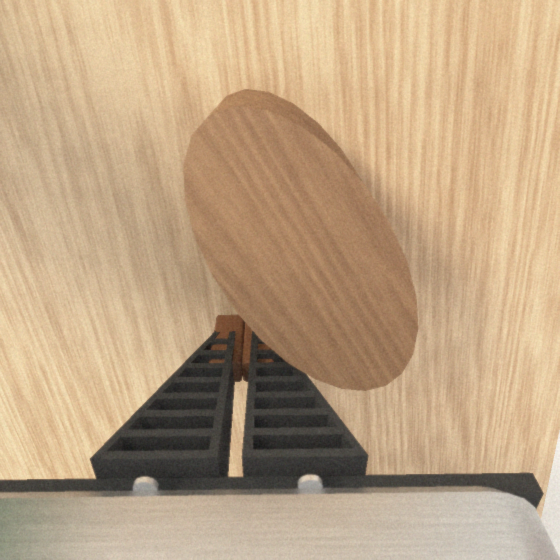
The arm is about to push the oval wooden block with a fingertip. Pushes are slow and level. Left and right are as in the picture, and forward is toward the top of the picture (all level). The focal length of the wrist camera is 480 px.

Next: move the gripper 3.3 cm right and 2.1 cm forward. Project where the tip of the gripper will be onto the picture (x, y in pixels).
[344, 268]

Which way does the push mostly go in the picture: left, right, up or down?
right

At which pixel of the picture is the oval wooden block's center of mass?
[304, 236]

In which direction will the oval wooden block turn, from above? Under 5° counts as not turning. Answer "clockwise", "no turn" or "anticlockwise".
anticlockwise
